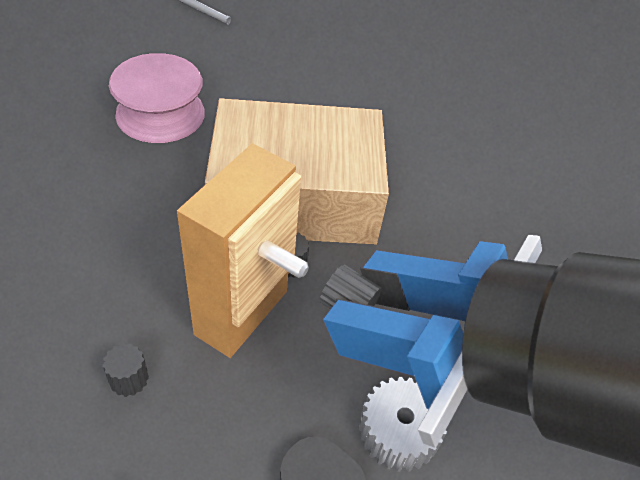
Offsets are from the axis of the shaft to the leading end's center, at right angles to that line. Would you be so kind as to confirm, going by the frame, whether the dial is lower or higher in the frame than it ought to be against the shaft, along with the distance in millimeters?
Higher, 1.5 mm
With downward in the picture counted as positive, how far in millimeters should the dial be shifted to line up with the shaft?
+1.5 mm
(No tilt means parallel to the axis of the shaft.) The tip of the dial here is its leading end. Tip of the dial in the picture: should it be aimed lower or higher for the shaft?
lower
